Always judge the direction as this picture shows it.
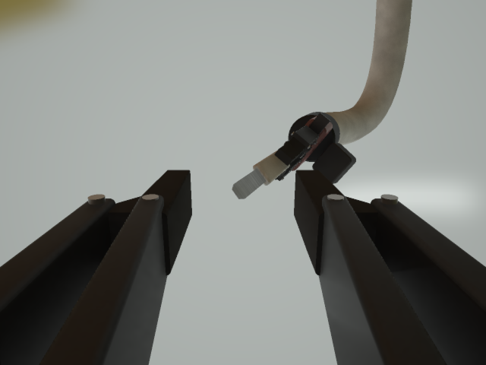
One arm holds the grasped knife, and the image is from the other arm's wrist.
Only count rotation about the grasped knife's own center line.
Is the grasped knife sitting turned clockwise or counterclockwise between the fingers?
Clockwise
